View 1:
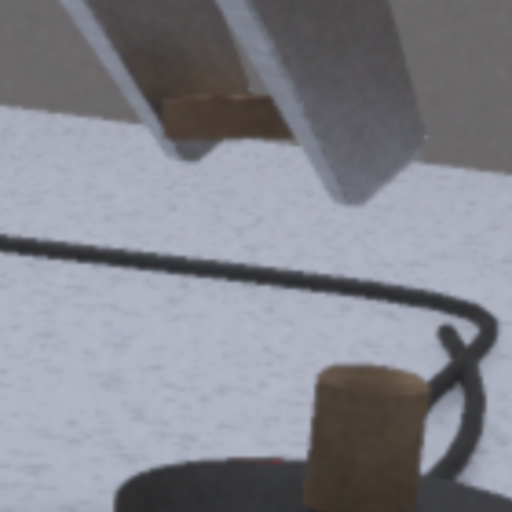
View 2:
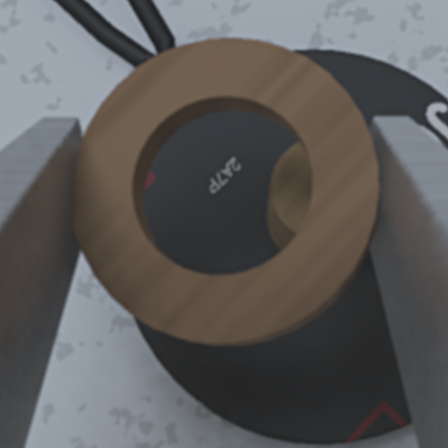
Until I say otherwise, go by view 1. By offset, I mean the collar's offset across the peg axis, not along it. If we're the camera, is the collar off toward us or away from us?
away from us

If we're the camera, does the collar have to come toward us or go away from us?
toward us

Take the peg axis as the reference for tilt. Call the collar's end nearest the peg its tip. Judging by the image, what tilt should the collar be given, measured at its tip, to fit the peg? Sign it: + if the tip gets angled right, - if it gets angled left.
-7.7°

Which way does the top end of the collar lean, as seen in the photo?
Left

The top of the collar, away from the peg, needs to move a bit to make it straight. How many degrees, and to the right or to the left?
7.7° to the right

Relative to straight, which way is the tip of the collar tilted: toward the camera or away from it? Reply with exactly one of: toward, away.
toward

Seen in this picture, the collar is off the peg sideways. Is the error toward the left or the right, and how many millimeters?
Toward the left, 18.4 mm

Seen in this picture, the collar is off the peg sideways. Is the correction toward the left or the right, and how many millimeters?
Toward the right, 18.4 mm

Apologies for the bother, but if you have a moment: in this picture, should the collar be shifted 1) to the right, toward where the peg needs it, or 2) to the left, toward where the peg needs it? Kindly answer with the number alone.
1
